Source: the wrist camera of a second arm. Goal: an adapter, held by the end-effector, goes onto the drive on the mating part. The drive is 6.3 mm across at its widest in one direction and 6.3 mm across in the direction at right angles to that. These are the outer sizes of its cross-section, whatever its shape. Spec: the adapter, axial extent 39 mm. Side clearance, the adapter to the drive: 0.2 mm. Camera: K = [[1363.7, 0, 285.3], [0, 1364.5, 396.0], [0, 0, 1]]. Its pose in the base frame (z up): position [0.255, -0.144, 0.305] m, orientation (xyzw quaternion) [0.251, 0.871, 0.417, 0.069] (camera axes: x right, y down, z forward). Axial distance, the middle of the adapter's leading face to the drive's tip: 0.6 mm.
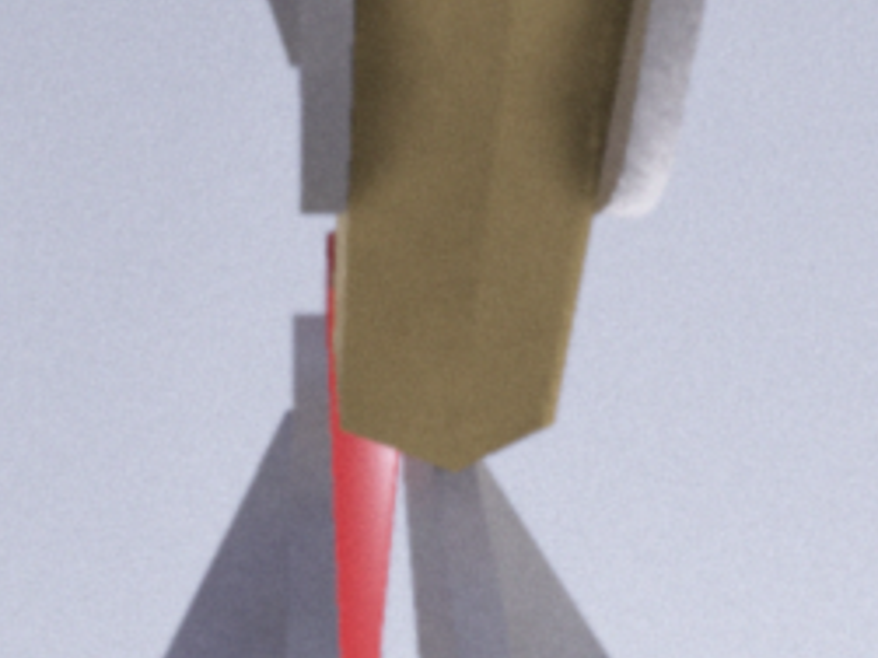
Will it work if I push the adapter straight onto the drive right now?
Not yet. Swing the adapter's back end 3° nearer to the camera, pivoting on its leading end. Shift the adapter 5.6 mm to the left and 13.6 mm further from the camera. Then guide it straight on.
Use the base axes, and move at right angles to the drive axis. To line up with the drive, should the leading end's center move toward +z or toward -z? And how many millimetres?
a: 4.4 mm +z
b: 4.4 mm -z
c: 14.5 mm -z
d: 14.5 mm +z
c
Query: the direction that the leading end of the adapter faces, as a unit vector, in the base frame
[0.50, 0.86, 0.11]
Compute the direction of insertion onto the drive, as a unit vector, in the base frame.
[0.50, 0.86, 0.05]
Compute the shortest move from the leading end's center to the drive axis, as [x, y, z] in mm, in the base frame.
[2.7, -0.6, -14.5]
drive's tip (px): (370, 252)
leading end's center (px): (440, 388)
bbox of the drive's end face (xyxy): [332, 228, 408, 276]
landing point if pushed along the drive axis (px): (439, 394)
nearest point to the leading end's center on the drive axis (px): (370, 246)
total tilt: 3°
